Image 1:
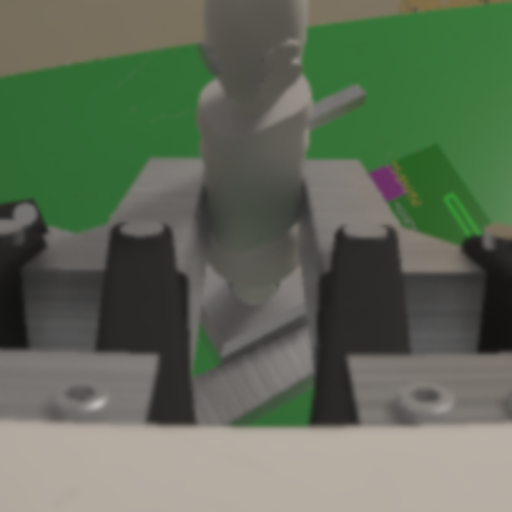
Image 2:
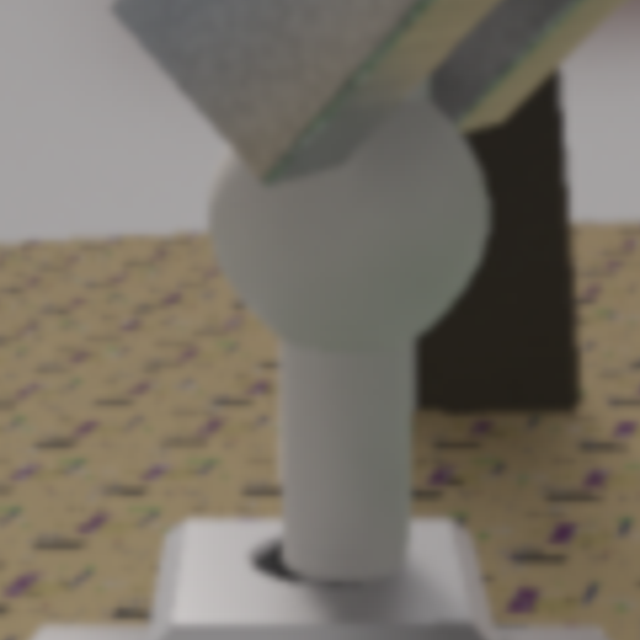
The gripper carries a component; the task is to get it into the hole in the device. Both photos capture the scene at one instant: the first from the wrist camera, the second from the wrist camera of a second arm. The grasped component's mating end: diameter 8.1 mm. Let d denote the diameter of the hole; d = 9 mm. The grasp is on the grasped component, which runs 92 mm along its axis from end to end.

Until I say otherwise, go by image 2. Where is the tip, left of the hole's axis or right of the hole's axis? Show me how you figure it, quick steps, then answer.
Tip at (345, 559), hole at (324, 557)
Gap along the axis ≈ 0.2 mm
Pushed straight in, it lands at (345, 561)
Its miss has a component of 20.7 px right
Scale that way ≈ 15.65 px/mm
Offset = 20.7 / 15.65 = 1.3 mm
=> right
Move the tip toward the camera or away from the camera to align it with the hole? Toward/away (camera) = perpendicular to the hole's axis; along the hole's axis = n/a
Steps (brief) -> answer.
Image 2: tip at (345, 559), hole at (324, 557)
Image 1: tip at (253, 284), hole at (253, 276)
Let g be the gap along the axis, d the offset away from image 2's camera, and s the offset to the right in image 2
s ≈ 1.3 mm
In image 2 it looks -0.1 mm out along the axis: 0.93 g + 0.36 d = -0.1
In image 1 it looks 0.0 mm across the axis (right is positive): 0.88 d + 0.47 s = 0.0
Solving: g = 0.2 mm, d = -0.7 mm
=> away
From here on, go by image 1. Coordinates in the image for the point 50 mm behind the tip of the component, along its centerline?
(254, 151)
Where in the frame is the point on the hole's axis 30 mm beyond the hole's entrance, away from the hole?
(254, 206)
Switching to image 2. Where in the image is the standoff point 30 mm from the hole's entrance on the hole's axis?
(326, 88)
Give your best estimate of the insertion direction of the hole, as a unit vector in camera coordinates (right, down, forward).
[0.00, 0.91, 0.42]
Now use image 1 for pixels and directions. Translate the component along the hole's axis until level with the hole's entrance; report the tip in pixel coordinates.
(253, 284)
